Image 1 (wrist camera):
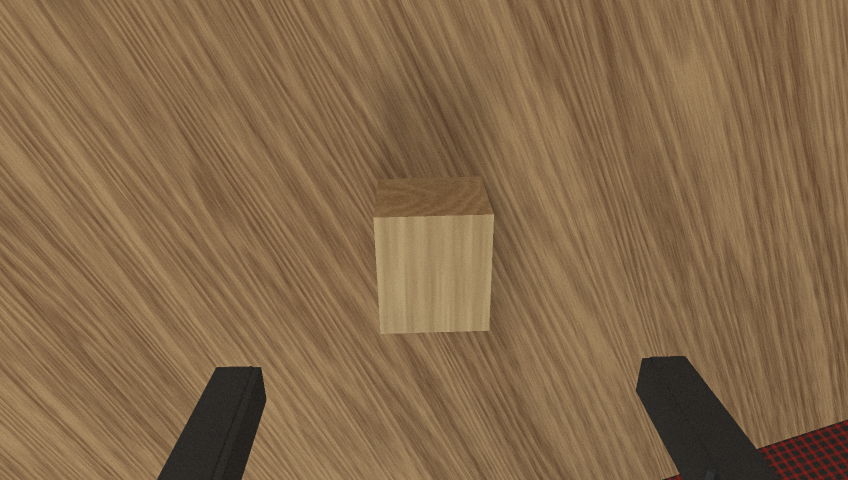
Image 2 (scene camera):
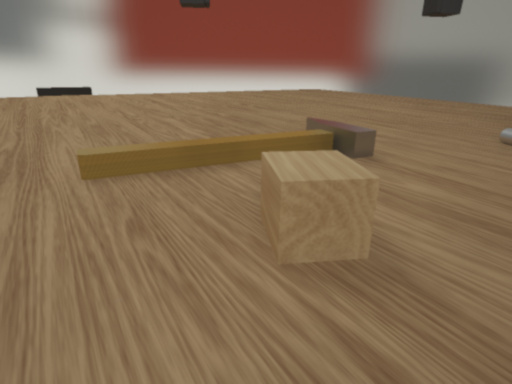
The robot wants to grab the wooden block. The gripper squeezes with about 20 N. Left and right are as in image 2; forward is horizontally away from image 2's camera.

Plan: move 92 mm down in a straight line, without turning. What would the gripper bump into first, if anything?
Nothing
